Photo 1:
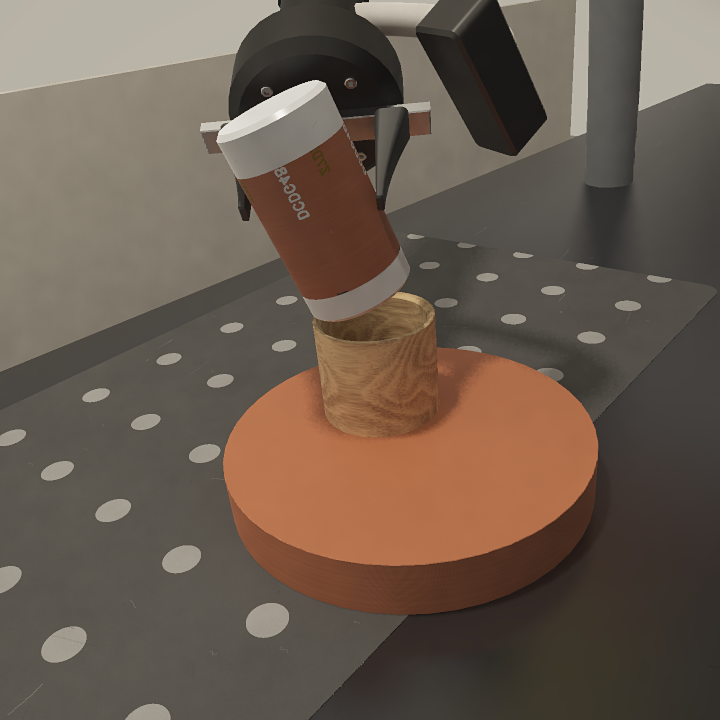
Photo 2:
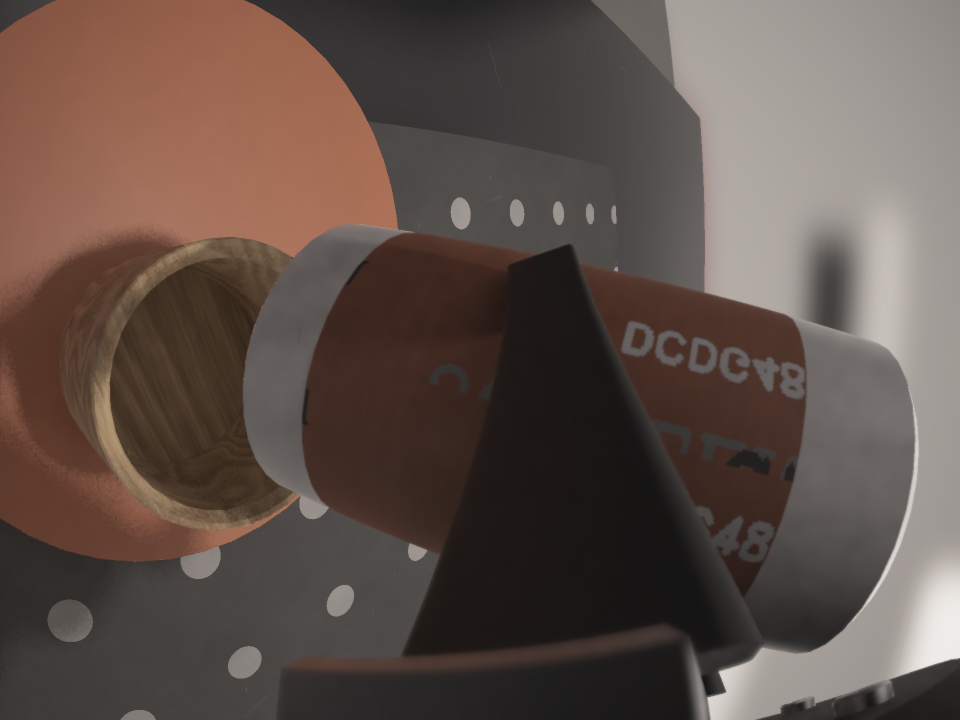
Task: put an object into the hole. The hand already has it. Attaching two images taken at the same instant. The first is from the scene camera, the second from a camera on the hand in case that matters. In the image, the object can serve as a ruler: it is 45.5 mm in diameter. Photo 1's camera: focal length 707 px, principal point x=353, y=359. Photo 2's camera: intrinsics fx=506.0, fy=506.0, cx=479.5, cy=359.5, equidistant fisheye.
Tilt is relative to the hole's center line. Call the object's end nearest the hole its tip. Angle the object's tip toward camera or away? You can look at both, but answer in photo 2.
away
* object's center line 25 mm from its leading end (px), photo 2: x=467, y=399
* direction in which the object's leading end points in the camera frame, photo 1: [0.42, 0.78, 0.47]
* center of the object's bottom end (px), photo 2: x=331, y=358
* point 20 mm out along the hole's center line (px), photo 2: x=295, y=408

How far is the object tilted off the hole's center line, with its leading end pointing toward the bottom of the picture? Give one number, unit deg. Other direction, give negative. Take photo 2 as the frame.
-5

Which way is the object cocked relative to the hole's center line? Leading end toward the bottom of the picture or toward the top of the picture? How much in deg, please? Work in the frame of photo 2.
5° up

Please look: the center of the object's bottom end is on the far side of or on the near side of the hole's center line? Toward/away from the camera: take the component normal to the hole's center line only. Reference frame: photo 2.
far side

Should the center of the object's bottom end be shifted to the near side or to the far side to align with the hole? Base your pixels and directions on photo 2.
near side
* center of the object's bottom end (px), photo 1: x=361, y=292
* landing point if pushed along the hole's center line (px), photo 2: x=281, y=349
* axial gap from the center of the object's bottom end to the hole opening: 16.1 mm
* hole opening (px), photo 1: x=373, y=315
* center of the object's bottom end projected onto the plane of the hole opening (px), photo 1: x=365, y=326
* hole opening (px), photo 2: x=236, y=389
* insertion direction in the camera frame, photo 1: [0.10, 0.88, 0.47]

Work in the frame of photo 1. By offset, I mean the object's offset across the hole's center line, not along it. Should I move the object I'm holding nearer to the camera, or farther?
I should move it farther.
